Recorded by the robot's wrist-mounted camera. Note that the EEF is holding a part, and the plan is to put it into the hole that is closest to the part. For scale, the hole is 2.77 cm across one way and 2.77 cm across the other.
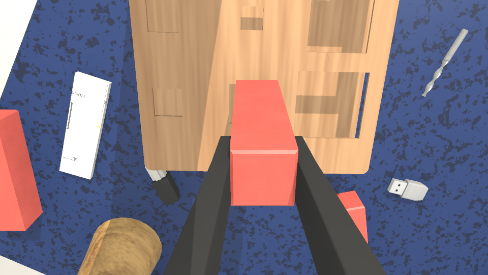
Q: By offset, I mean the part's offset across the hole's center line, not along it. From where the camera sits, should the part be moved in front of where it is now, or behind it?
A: behind
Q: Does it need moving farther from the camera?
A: Yes.
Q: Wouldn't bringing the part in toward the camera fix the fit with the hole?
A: No
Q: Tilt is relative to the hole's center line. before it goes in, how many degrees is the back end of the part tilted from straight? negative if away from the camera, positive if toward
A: -4°
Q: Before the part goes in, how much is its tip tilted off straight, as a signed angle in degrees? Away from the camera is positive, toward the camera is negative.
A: -4°
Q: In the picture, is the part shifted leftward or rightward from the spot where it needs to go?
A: It's shifted rightward.
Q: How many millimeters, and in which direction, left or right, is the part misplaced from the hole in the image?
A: 5.2 mm, right
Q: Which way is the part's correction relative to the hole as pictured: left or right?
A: Left
